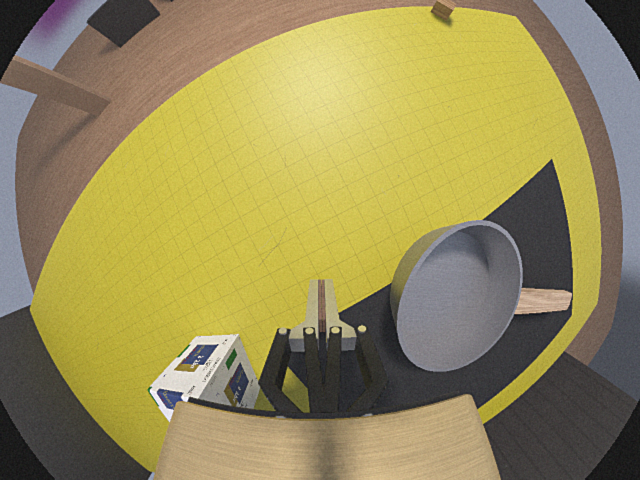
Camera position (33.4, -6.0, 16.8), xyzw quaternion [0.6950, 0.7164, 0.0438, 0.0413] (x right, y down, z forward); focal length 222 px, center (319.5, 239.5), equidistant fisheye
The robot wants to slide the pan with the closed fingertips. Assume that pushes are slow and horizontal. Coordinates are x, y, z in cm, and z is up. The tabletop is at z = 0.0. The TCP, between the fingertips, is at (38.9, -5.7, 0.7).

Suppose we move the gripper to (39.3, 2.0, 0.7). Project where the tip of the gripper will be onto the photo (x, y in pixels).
(415, 291)

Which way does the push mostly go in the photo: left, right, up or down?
right

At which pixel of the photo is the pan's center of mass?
(466, 294)

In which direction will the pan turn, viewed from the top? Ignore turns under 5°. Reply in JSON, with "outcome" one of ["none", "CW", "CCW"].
{"outcome": "none"}

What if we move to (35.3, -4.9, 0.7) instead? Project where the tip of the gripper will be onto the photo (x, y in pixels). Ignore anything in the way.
(333, 240)

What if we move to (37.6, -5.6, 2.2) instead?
(323, 275)
